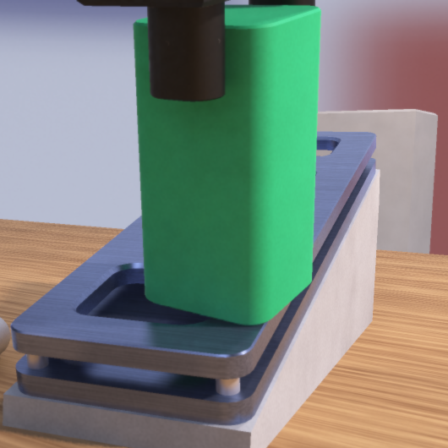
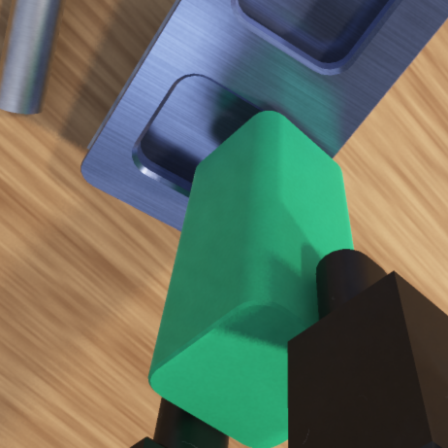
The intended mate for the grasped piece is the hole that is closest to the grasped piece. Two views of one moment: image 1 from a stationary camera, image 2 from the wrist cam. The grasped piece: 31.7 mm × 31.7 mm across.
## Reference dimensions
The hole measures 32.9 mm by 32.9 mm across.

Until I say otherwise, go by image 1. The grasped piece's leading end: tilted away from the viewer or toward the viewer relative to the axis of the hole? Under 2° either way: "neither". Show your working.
If it were straight, the grasped piece would be seen about 68° from end-on
It's seen about 65° from end-on
Its tail end leans 68 - 65 = 3° toward the viewer, so its leading end points away from the viewer
Answer: away

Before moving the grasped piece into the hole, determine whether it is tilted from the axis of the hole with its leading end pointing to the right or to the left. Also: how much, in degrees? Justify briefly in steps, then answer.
Leading end at (228, 288)
50 mm back along its center line: (227, 77)
If it were straight, that would be at (221, 75)
The difference has a component of 5.9 px to the right
At about 4.68 px/mm, that's 5.9 / 4.68 = 1.3 mm
Its tail end leans asin(1.3 / 50) = 1° that way, so its leading end points to the left
Answer: 1° left

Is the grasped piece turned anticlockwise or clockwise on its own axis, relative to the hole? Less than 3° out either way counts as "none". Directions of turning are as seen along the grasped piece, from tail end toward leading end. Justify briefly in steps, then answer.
Across its leading end, its midline runs from (173, 276) to (289, 302)
Matched to the hole, that would run from (167, 281) to (293, 296)
So it's rolled about 12° clockwise
Answer: clockwise

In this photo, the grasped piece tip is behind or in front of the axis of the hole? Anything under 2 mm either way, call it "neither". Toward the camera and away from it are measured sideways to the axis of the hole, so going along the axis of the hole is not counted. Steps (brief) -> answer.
Image 1: leading end at (228, 288), hole at (156, 290)
Image 2: leading end at (269, 173), hole at (210, 147)
Let g be the gap along the axis, d the offset away from image 1's camera, and s the offset to the right in image 1
s ≈ 17.2 mm
In image 1 it looks -0.5 mm out along the axis: 0.93 g + 0.38 d - 0.02 s = -0.5
In image 2 it looks 3.3 mm out along the axis: 0.52 g - 0.86 d - 0.01 s = 3.3
Solving: g = 1.2 mm, d = -3.3 mm
Answer: in front

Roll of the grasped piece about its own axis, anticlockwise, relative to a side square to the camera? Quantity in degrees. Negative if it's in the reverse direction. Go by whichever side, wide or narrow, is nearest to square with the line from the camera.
-28

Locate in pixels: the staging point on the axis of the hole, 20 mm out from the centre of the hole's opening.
(151, 212)

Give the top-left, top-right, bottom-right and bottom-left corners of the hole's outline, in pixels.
(66, 311), (120, 262), (240, 272), (201, 325)

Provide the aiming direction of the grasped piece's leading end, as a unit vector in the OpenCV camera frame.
[0.06, 0.93, 0.37]

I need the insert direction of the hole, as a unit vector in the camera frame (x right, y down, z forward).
[0.08, 0.94, 0.32]

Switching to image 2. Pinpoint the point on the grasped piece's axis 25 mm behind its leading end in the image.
(266, 236)

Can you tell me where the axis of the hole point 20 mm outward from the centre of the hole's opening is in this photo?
(199, 189)

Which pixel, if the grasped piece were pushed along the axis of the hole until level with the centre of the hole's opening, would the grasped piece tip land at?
(269, 171)

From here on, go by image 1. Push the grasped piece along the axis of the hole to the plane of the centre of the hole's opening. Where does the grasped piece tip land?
(229, 293)

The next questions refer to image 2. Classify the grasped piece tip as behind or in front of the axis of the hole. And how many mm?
4.8 mm behind

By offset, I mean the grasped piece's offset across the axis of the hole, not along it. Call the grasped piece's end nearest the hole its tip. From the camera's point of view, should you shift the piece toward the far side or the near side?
The near side
